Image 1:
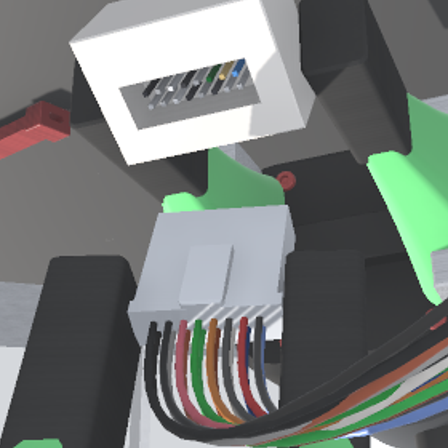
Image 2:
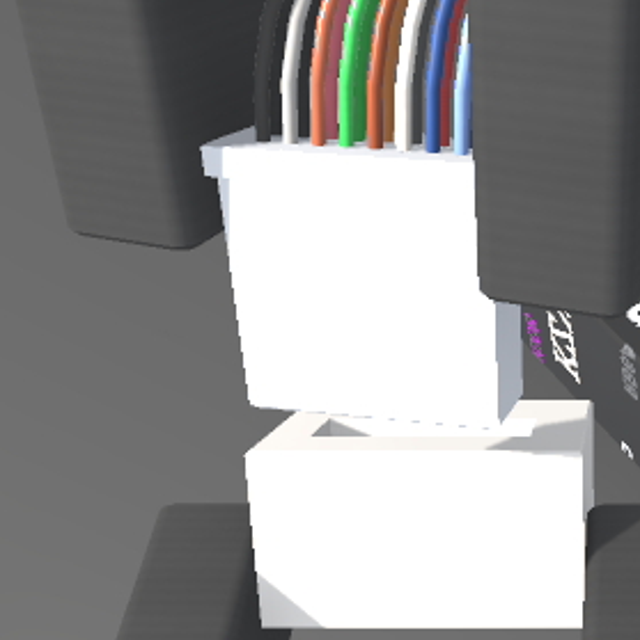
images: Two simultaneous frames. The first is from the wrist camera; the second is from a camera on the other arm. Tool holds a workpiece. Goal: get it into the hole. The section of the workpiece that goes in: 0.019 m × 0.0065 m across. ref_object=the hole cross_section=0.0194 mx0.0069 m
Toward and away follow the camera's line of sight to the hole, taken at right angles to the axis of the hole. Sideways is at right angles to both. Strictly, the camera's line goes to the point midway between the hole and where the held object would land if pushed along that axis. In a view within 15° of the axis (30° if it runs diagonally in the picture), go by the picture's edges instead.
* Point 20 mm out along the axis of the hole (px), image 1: (146, 164)
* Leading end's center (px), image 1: (227, 223)
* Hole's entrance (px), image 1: (189, 95)
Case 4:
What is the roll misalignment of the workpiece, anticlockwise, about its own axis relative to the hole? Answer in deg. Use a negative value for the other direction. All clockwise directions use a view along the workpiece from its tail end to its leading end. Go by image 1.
-10
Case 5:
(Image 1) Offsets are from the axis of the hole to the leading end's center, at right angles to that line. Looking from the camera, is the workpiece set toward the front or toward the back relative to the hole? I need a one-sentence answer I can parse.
It is set toward the back.
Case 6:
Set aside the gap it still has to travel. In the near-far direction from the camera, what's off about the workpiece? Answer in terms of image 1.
It's too far from the camera.
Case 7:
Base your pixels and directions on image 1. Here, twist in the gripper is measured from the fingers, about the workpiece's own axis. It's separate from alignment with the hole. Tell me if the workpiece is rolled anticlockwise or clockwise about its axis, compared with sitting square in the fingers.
Anticlockwise
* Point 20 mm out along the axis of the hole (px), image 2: (414, 202)
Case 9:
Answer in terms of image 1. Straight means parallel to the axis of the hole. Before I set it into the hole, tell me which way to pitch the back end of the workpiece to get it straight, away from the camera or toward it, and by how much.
Toward the camera by 7°
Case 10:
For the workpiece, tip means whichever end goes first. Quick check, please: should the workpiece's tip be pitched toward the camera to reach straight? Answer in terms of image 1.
No
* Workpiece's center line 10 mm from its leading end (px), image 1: (218, 273)
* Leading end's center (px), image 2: (388, 402)
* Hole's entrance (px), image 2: (426, 426)
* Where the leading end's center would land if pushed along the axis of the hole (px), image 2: (394, 483)
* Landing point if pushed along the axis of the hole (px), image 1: (237, 200)
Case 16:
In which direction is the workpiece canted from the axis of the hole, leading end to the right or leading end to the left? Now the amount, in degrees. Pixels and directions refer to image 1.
9° left
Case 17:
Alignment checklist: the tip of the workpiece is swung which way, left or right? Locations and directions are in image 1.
left
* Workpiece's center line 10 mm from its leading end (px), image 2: (378, 274)
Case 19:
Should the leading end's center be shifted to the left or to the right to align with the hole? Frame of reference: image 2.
Right
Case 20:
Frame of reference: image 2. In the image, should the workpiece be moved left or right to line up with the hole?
Right
